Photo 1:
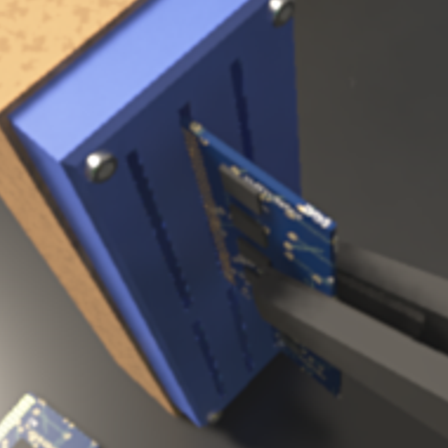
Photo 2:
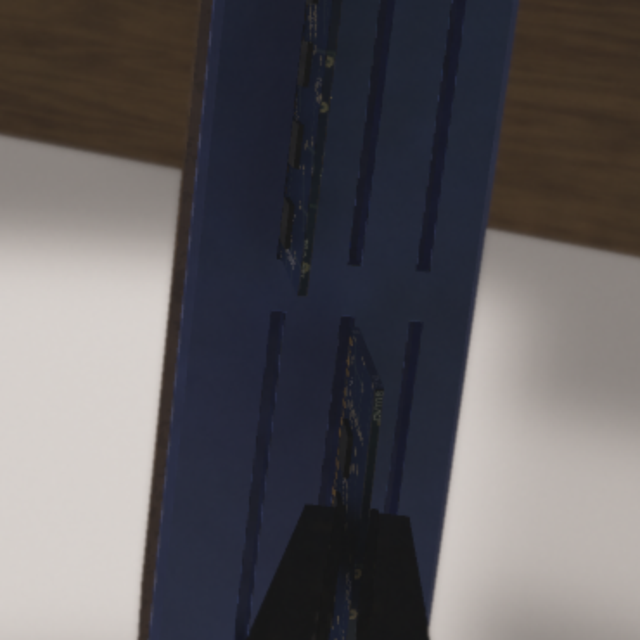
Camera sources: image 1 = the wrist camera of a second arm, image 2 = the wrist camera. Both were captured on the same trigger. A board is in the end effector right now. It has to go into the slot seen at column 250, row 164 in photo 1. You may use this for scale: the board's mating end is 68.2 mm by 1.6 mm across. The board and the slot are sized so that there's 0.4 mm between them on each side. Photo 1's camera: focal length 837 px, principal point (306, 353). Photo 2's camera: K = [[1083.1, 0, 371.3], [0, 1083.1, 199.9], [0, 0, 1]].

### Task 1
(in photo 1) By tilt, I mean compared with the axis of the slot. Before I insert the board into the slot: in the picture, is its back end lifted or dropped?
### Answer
Lifted

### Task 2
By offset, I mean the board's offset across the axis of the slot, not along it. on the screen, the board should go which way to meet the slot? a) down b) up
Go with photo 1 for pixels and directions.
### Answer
b

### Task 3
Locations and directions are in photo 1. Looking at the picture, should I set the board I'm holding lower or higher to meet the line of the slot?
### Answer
higher

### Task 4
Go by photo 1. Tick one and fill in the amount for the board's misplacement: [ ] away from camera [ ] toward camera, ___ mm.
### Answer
Toward camera, 6.0 mm
